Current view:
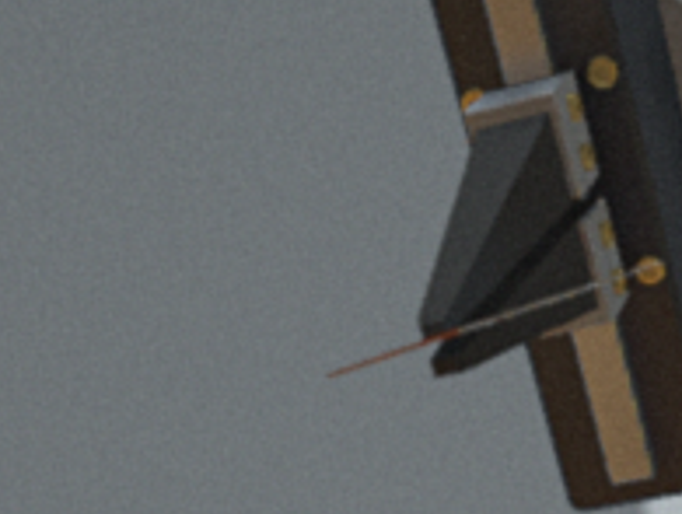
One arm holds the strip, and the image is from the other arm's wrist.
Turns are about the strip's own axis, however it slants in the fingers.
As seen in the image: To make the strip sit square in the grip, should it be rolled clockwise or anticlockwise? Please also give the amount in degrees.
clockwise, 13°

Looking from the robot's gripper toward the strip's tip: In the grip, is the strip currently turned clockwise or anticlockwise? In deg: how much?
clockwise, 13°

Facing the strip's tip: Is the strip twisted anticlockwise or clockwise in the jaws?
anticlockwise

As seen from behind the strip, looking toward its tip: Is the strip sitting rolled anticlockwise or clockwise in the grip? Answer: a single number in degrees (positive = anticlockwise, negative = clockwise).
-13
